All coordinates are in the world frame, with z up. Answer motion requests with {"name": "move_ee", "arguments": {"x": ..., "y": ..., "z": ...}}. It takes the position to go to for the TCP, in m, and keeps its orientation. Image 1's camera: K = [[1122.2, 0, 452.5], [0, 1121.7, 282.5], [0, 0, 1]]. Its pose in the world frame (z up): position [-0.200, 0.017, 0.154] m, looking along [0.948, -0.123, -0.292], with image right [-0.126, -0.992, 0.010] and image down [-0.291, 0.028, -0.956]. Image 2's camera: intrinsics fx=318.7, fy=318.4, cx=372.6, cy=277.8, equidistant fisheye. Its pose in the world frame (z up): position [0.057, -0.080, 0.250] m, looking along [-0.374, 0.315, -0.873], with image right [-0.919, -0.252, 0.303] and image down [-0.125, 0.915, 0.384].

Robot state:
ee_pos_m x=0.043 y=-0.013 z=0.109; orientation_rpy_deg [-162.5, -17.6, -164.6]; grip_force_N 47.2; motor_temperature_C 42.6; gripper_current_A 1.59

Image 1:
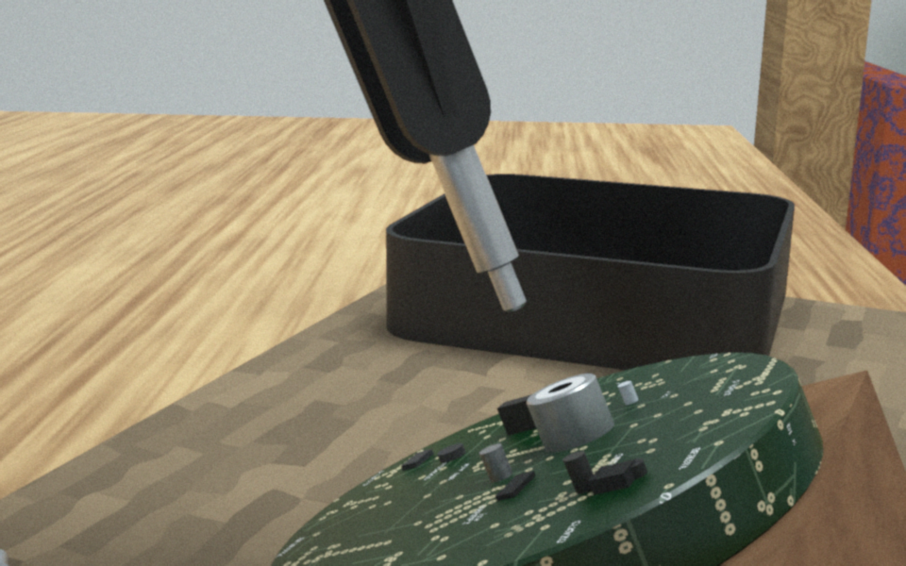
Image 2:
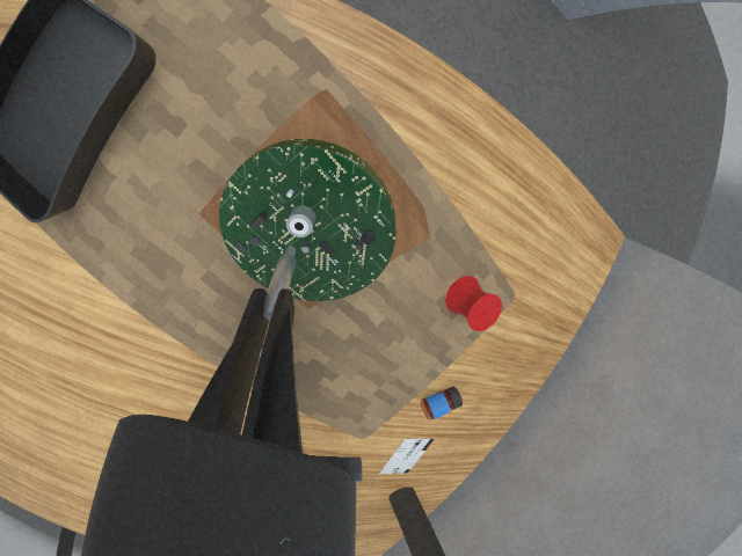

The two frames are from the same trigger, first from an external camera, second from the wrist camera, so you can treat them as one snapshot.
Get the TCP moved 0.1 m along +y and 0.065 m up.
{"name": "move_ee", "arguments": {"x": 0.043, "y": 0.087, "z": 0.174}}
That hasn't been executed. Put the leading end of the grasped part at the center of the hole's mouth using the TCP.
{"name": "move_ee", "arguments": {"x": 0.039, "y": -0.023, "z": 0.091}}
